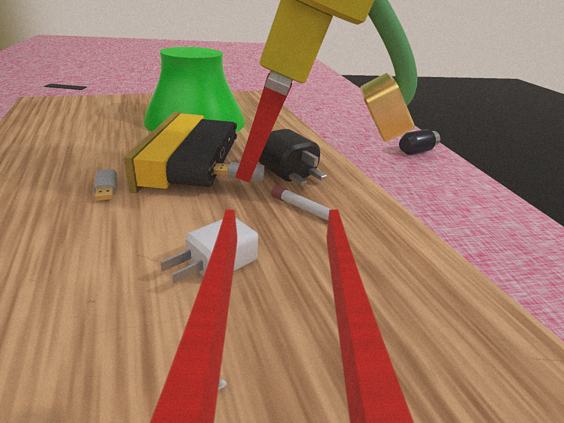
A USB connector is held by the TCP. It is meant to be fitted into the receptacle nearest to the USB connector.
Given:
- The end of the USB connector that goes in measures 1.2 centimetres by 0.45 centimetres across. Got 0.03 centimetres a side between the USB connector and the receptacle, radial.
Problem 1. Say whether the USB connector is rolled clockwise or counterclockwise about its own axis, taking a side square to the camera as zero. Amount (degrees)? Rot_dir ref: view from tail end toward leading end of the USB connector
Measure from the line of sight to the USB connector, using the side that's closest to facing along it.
Unclear from this view: somewhere between 20° counterclockwise and 52° counterclockwise. I'd look again from closer, or from another side.
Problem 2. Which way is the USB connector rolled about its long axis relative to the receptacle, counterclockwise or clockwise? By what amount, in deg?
Can't tell exactly from this view: somewhere between 7° clockwise and 25° counterclockwise. A closer look or another angle would help.
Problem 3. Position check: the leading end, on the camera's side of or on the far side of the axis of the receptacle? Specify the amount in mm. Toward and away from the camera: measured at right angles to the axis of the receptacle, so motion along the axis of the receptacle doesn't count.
Unclear from this view: somewhere between 10.0 mm to the camera's side and 5.0 mm to the far side. A closer look or another angle would help.
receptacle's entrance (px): (213, 168)
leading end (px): (214, 168)
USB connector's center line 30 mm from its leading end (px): (251, 172)
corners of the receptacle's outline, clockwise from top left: (215, 162), (215, 167), (211, 174), (211, 168)
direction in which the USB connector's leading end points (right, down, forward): [-0.99, -0.10, 0.03]
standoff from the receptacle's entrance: 1.1 mm
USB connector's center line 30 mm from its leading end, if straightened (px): (251, 171)
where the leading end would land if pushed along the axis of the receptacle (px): (213, 168)
